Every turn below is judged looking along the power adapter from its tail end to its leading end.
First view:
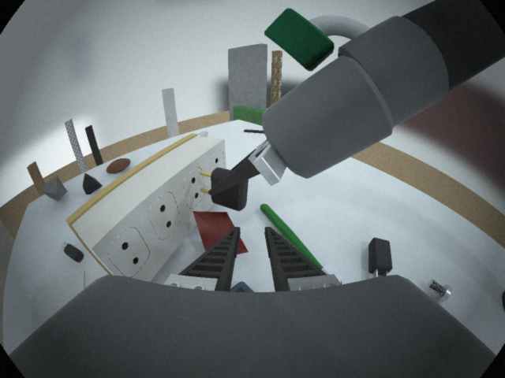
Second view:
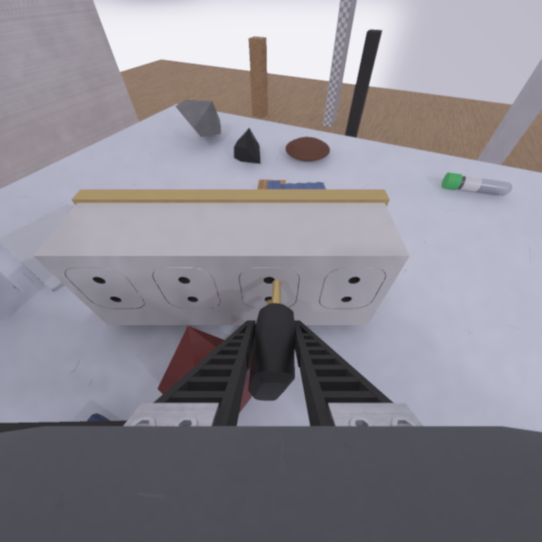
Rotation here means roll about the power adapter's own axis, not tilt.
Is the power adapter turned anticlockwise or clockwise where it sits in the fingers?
Clockwise
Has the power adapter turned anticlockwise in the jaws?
No
